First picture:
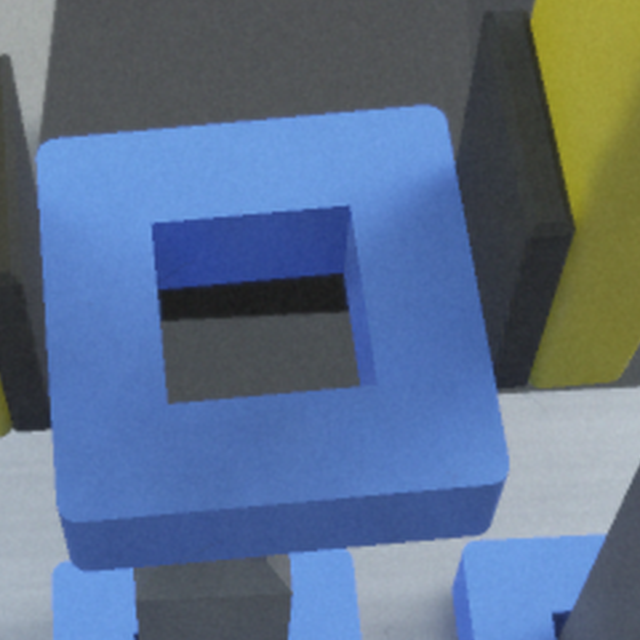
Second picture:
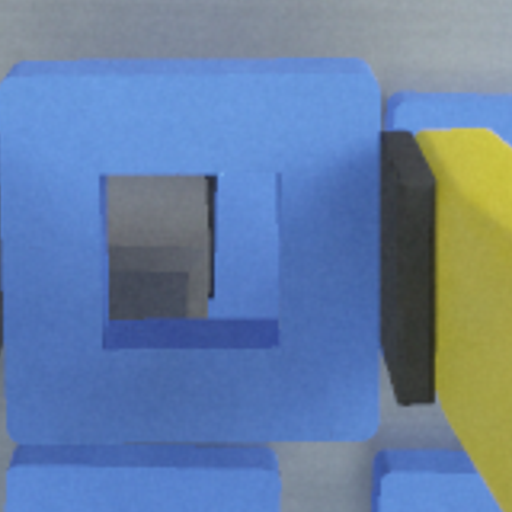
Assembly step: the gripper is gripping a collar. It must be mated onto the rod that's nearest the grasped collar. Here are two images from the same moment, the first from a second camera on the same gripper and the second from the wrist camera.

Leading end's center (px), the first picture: [260, 364]
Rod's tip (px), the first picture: [209, 513]
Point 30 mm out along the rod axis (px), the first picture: [207, 256]
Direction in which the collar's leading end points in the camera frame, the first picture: [0.04, 0.47, 0.88]
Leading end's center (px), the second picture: [192, 236]
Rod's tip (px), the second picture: [141, 316]
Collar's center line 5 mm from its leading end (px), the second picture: [191, 251]
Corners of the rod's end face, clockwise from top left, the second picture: [96, 270], [188, 272], [185, 361], [94, 359]
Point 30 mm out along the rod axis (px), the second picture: [131, 420]
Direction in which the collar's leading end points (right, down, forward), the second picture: [-0.02, -0.19, 0.98]
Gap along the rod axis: 6 mm
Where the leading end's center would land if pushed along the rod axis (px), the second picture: [192, 221]
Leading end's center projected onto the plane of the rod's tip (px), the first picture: [258, 410]
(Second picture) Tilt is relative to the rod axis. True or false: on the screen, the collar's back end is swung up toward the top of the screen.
False
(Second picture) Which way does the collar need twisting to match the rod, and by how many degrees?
Clockwise, 2°
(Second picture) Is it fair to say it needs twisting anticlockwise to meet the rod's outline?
No
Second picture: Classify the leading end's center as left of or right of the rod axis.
Right
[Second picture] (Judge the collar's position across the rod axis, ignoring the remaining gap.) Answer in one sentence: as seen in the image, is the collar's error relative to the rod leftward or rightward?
Its error is rightward.
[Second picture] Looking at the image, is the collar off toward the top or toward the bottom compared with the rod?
It's off toward the top of the image.
